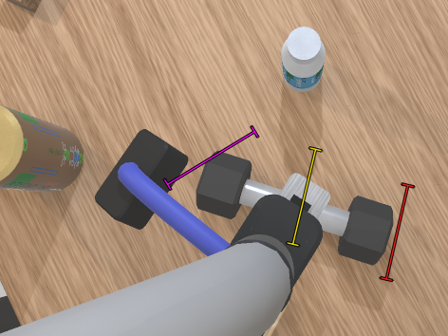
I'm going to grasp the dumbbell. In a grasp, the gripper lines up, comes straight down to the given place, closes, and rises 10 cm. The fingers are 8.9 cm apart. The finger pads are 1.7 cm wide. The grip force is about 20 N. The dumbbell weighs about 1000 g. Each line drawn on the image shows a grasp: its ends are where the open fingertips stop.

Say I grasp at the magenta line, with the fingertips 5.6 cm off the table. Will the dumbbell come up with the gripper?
No.
